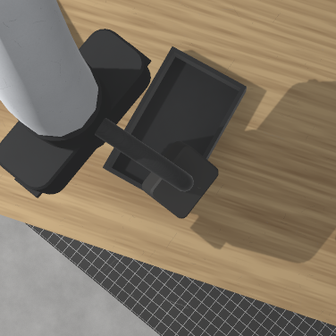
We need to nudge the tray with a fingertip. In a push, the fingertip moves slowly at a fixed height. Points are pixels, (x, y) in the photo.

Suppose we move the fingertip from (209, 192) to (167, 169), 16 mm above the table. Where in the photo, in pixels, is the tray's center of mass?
(176, 129)

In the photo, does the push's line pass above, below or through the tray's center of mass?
Below it

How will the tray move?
It slides, and turns clockwise by about 20° (seen from above).
